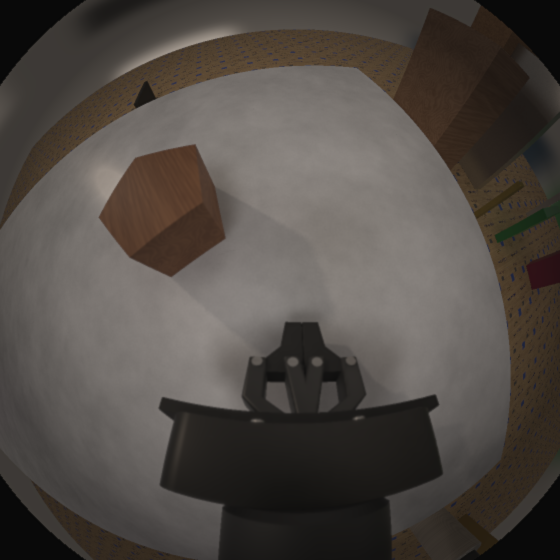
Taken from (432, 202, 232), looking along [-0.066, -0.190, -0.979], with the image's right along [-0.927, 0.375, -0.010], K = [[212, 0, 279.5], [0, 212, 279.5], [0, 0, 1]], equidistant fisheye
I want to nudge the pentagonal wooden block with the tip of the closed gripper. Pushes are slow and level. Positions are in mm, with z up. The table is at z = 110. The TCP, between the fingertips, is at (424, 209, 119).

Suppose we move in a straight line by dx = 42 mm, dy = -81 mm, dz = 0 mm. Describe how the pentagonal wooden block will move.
It slides along with almost no turn.

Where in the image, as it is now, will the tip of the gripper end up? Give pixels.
(187, 229)

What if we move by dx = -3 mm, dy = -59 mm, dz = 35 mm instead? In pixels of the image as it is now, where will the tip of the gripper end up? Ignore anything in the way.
(259, 197)
